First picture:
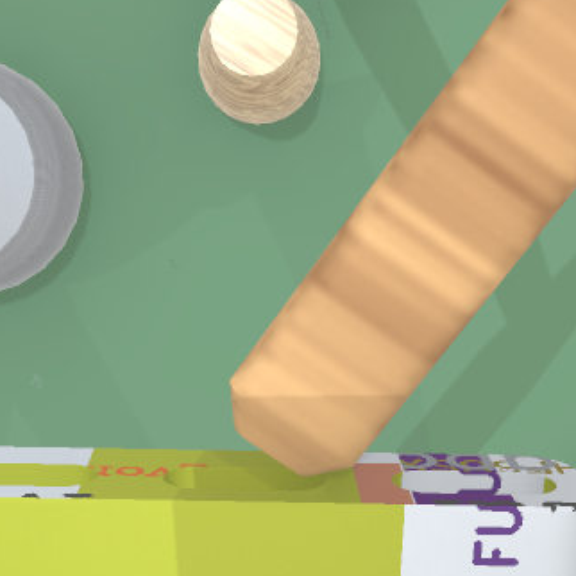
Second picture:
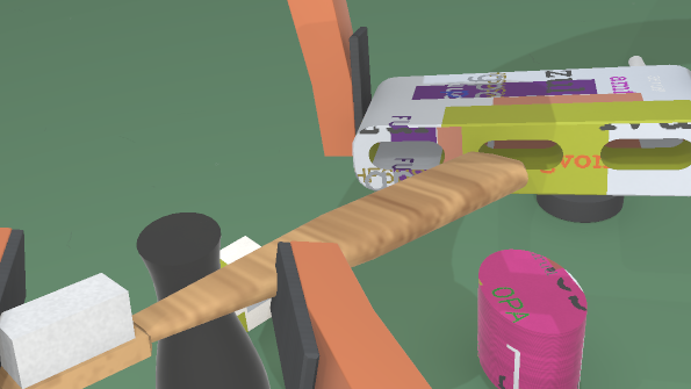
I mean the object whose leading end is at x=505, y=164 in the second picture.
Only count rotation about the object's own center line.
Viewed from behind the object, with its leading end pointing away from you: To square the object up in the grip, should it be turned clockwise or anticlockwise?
clockwise

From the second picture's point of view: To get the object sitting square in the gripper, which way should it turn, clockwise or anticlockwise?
clockwise

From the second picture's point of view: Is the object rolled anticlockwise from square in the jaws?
yes

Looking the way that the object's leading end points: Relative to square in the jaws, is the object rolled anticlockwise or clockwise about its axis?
anticlockwise
